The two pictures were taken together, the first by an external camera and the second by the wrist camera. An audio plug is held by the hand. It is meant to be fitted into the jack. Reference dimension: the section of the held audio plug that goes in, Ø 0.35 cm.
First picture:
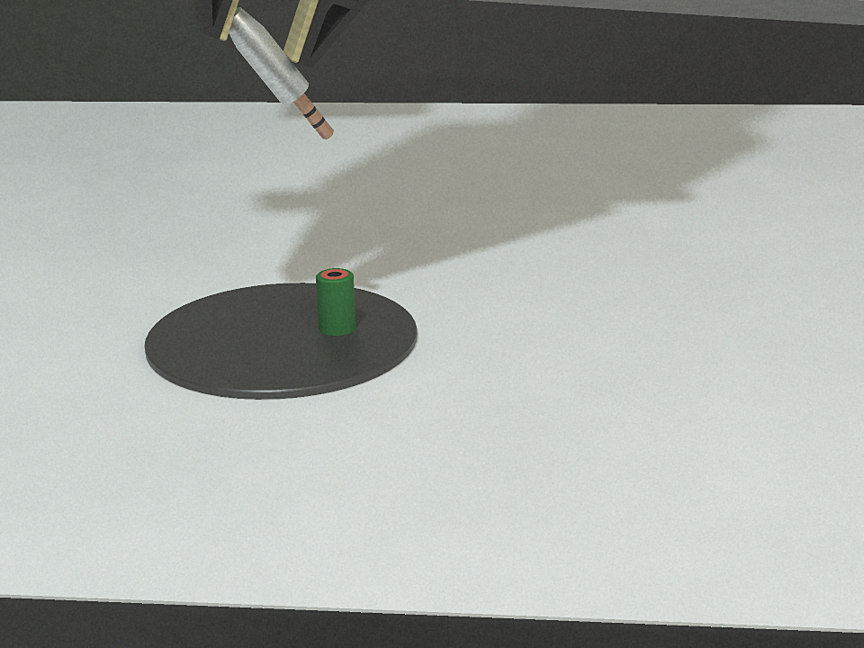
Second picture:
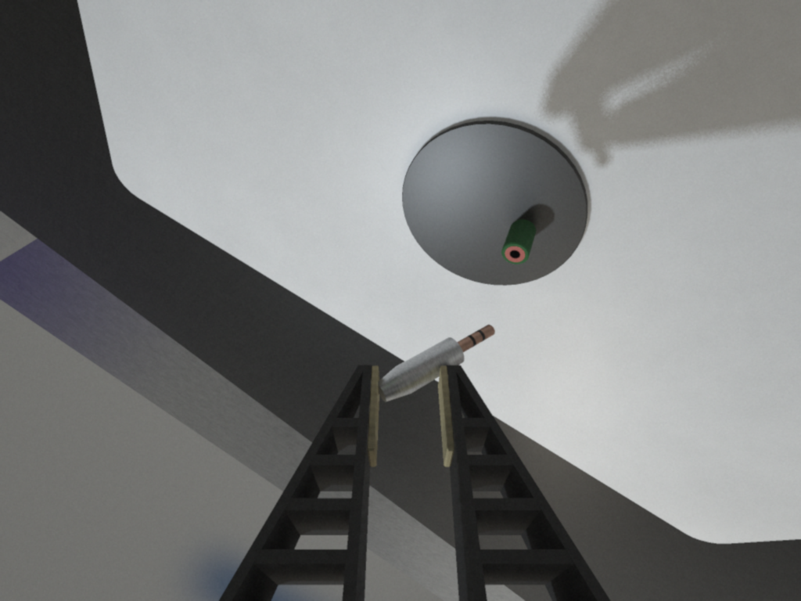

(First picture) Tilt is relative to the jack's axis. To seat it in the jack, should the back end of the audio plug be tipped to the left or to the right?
right

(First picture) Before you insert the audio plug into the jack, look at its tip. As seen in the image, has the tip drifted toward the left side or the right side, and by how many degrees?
The right side, 33 degrees

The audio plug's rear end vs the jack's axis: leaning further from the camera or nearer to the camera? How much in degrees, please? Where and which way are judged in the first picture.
Nearer, 10°

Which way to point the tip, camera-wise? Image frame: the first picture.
Toward the camera.
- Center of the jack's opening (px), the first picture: (334, 274)
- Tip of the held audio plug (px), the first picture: (329, 135)
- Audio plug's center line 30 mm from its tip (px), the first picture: (254, 43)
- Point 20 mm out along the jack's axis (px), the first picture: (330, 200)
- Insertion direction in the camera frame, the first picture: [0.02, 0.92, 0.39]
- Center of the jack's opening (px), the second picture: (514, 254)
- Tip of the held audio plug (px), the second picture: (492, 328)
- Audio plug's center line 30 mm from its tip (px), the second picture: (408, 376)
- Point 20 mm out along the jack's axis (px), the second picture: (502, 291)
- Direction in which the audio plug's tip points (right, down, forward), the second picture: [0.84, -0.41, 0.37]
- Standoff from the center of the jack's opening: 36.6 mm
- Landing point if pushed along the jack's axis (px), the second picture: (516, 254)
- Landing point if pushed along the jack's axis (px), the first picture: (336, 274)
